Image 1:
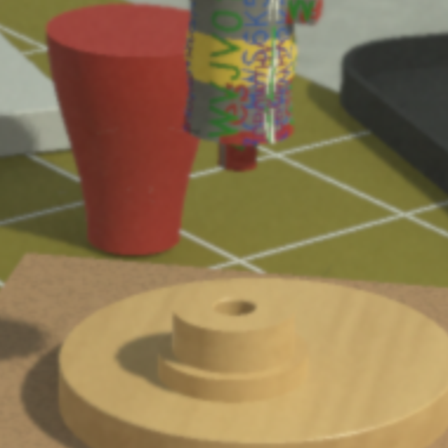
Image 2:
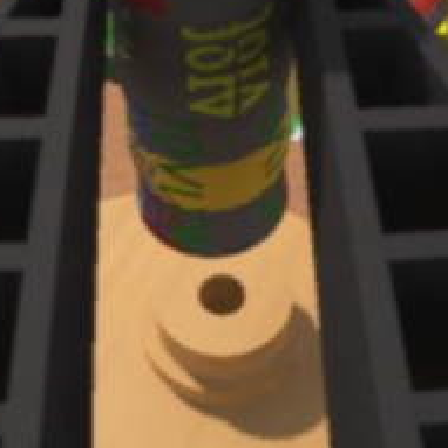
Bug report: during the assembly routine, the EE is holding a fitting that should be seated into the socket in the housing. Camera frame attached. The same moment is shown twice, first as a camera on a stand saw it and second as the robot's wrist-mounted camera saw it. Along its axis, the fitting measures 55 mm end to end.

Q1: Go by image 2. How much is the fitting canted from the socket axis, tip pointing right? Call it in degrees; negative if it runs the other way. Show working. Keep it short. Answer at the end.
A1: Tip at x=214, y=222
30 mm back along its center line: x=201, y=27
If it were straight, that would be at x=211, y=15
The difference has a component of 9.9 px left
At about 12.27 px/mm, that's 9.9 / 12.27 = 0.8 mm
Its back end leans asin(0.8 / 30) = 2° that way, so its tip points right
Answer: 2

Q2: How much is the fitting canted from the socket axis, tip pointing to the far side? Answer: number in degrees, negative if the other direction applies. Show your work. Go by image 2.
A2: Tip at x=214, y=222
30 mm back along its center line: x=201, y=27
If it were straight, that would be at x=211, y=15
The difference has a component of 11.7 px to the near side
At about 8.47 px/mm, that's 11.7 / 8.47 = 1.4 mm
Its back end leans asin(1.4 / 30) = 3° that way, so its tip points to the far side
Answer: 3

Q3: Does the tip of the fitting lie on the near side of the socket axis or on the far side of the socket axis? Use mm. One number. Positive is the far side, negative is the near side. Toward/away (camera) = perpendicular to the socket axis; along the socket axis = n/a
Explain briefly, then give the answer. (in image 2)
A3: Image 2: tip at x=214, y=222, socket at x=222, y=294
Image 1: tip at x=237, y=166, socket at x=234, y=306
Let g be the gap along the axis, d the offset away from image 2's camera, and s the offset to the right in image 2
s ≈ -0.9 mm
In image 2 it looks 7.6 mm out along the axis: 0.5 g + 0.86 d + 0.01 s = 7.6
In image 1 it looks 19.9 mm out along the axis: 0.91 g - 0.39 d - 0.11 s = 19.9
Solving: g = 20.5 mm, d = -3.0 mm
Answer: -3.0
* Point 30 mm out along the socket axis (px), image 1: x=238, y=110
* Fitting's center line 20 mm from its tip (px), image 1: x=241, y=30
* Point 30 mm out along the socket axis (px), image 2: x=222, y=142
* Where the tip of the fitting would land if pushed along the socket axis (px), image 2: x=215, y=316
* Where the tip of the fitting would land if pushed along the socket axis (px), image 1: x=234, y=297
